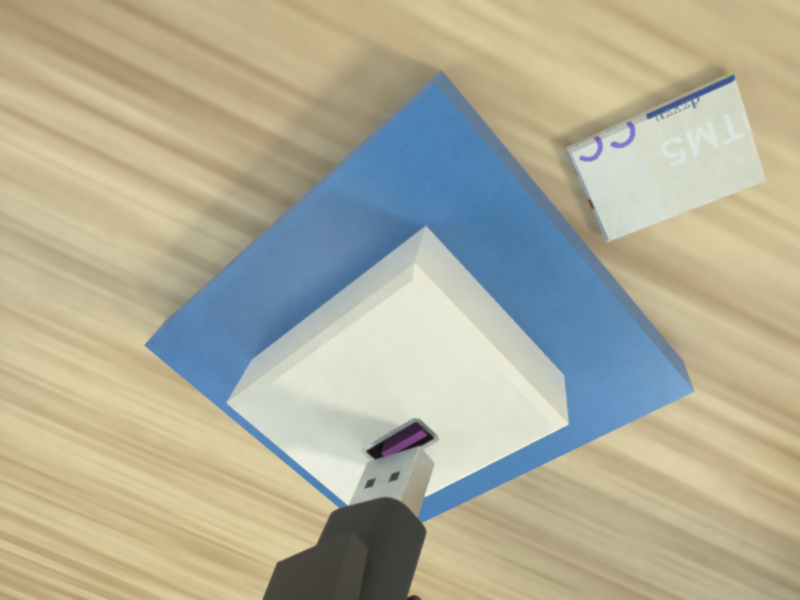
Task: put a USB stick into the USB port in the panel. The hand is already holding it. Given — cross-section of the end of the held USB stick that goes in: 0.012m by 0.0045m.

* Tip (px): (400, 462)
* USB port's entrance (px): (399, 444)
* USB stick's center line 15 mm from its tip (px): (371, 538)
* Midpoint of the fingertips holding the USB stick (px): (354, 587)
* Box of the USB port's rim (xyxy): [364, 420, 435, 467]
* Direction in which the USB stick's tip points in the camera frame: [0.29, -0.57, 0.77]
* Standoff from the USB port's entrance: 2 mm
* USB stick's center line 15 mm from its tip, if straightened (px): (384, 536)
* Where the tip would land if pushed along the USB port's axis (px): (402, 452)
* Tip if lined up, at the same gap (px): (397, 454)
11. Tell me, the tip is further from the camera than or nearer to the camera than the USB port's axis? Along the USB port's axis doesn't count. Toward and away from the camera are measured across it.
Further
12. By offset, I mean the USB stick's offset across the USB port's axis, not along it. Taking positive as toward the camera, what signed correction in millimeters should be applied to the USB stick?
+2 mm
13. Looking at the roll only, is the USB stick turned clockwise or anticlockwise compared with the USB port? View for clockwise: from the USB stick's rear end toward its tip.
Clockwise
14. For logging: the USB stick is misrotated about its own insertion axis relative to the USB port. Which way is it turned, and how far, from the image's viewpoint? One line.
clockwise 6 degrees
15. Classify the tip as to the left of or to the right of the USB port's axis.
Right
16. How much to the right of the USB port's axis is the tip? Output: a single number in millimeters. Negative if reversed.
1
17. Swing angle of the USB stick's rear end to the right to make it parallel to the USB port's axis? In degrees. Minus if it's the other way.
7
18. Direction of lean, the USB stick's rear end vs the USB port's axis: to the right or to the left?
Left
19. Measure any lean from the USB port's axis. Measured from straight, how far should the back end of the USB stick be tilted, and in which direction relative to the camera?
5°, toward the camera
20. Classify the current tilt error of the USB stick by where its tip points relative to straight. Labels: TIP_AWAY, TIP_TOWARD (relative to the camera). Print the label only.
TIP_TOWARD
